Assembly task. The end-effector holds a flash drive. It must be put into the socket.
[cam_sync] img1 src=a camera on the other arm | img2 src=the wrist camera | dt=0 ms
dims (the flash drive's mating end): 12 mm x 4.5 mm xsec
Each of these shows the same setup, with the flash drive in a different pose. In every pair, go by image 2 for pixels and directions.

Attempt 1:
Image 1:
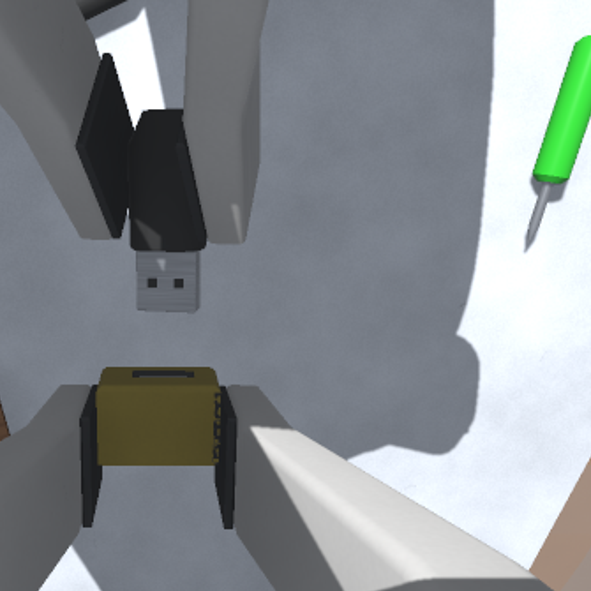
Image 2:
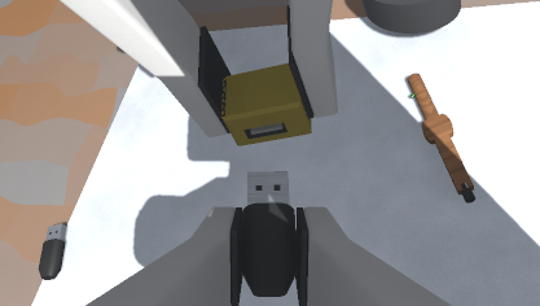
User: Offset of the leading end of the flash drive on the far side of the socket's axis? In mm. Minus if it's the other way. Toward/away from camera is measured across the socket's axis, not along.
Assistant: 5.9
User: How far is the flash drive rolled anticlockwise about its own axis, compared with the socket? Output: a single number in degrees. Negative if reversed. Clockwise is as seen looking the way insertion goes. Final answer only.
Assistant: -16

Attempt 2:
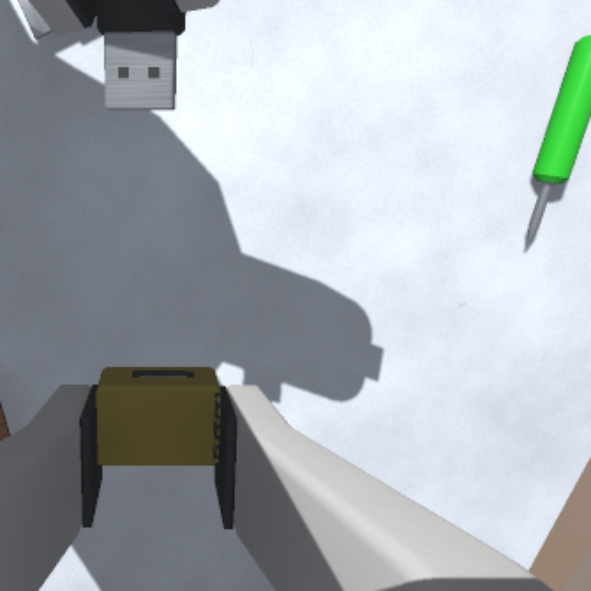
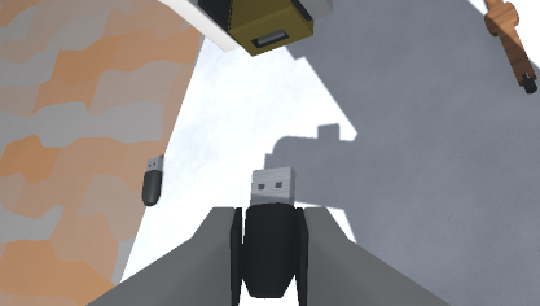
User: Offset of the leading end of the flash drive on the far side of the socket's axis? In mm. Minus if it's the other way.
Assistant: -2.5
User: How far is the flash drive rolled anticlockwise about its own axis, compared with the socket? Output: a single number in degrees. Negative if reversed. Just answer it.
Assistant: -8

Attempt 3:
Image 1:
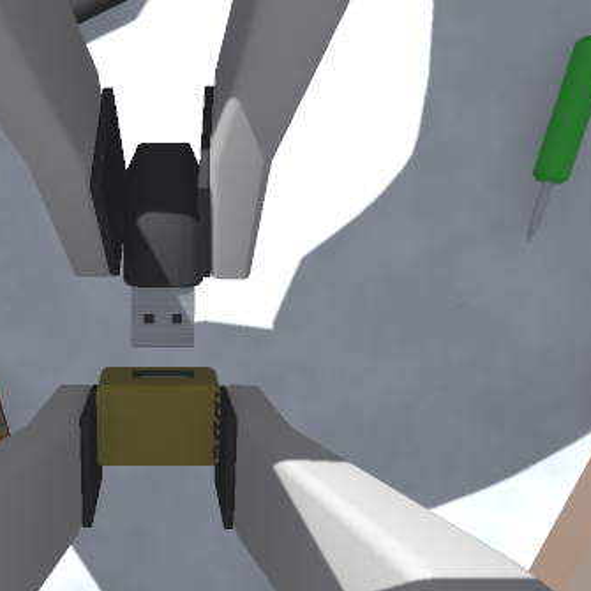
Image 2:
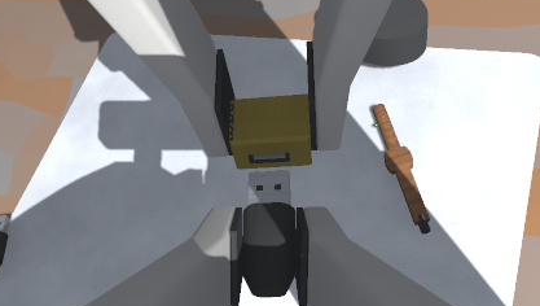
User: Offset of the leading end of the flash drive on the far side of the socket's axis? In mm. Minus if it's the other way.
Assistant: 0.1
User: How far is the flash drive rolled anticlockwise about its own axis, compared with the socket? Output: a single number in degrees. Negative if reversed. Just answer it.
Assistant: 0

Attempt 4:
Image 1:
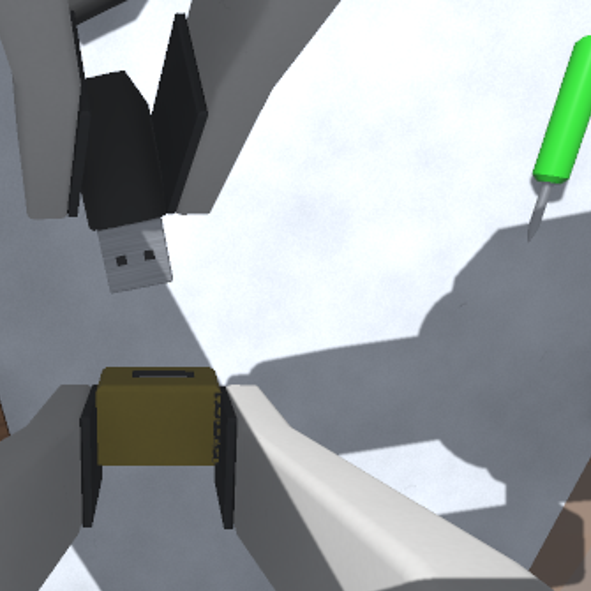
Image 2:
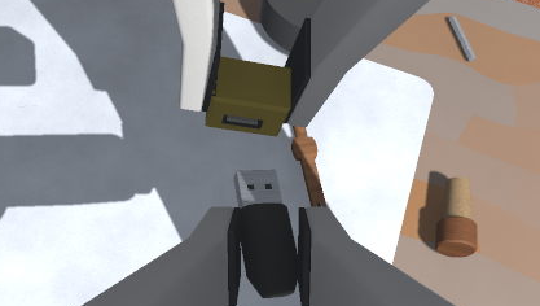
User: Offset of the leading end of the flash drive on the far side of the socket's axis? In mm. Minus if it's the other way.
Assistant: 0.8
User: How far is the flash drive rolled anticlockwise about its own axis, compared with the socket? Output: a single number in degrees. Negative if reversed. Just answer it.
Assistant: -1

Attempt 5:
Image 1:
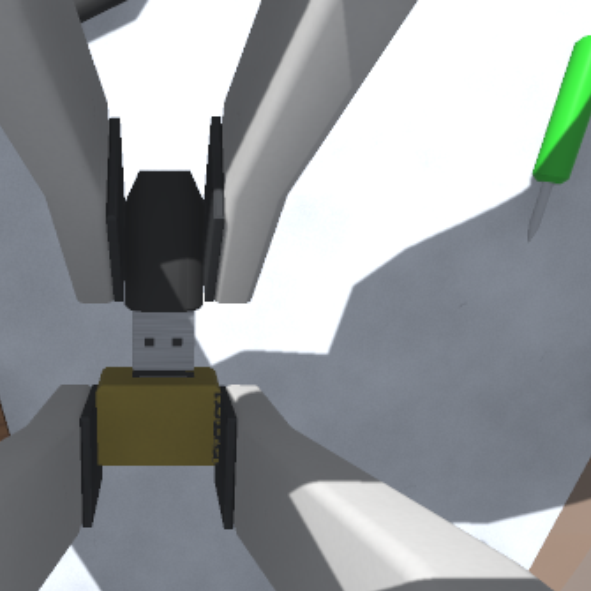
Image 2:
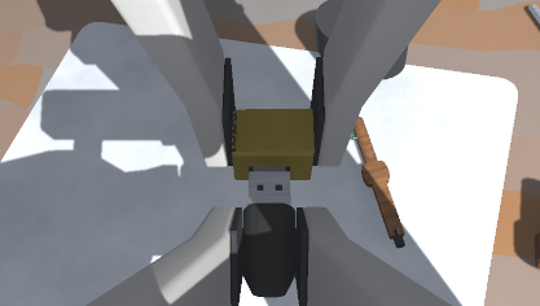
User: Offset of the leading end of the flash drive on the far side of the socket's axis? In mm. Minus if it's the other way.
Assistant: 0.0
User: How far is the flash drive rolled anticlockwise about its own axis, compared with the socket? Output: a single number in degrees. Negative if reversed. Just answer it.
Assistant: 0

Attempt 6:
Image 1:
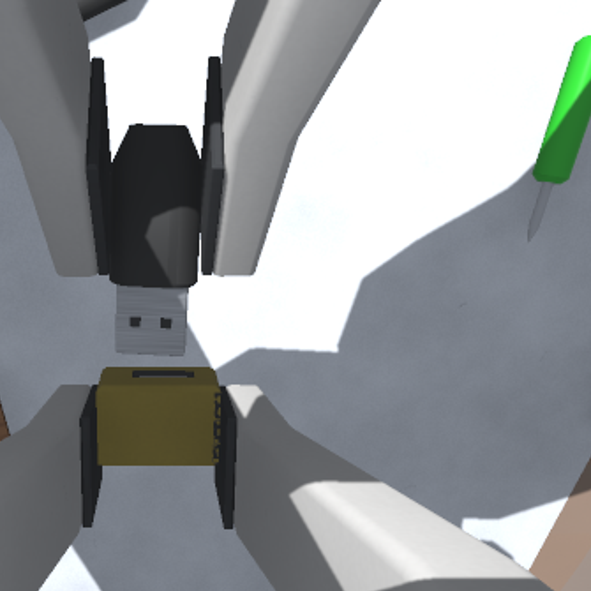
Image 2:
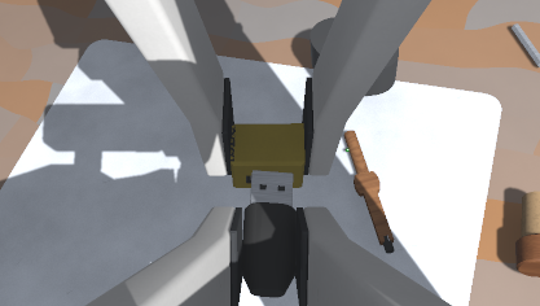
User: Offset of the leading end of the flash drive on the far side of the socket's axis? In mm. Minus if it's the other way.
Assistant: -15.1
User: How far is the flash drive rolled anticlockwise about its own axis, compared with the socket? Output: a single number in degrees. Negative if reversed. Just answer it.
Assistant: -5
